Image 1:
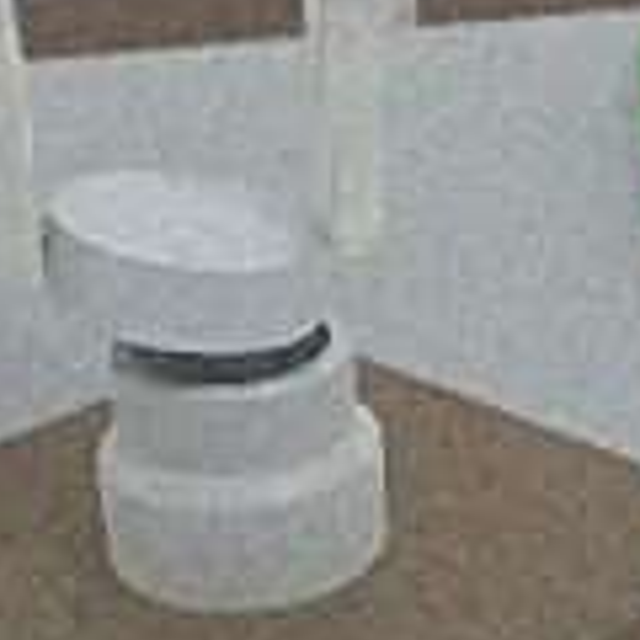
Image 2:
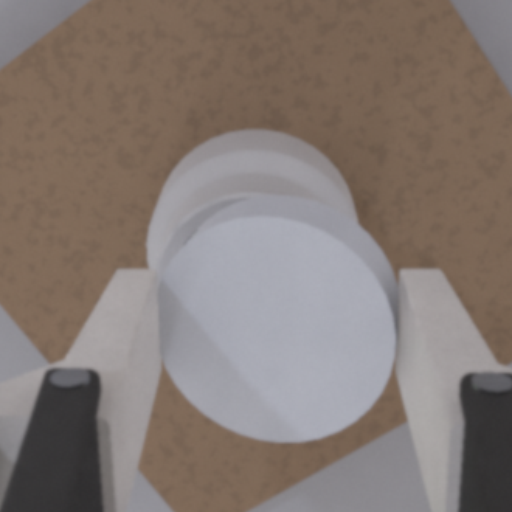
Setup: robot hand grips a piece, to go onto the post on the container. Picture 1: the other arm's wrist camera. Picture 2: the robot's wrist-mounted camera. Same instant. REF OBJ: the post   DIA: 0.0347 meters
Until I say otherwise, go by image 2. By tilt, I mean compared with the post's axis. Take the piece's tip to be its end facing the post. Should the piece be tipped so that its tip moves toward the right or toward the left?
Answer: Its tip should move toward the left.

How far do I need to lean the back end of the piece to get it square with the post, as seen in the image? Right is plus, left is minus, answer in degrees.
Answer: 11.4°

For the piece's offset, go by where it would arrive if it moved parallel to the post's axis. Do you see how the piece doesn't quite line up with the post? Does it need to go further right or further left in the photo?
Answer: It needs to go further left.

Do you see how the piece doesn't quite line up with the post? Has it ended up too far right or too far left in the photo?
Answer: It's ended up too far right.
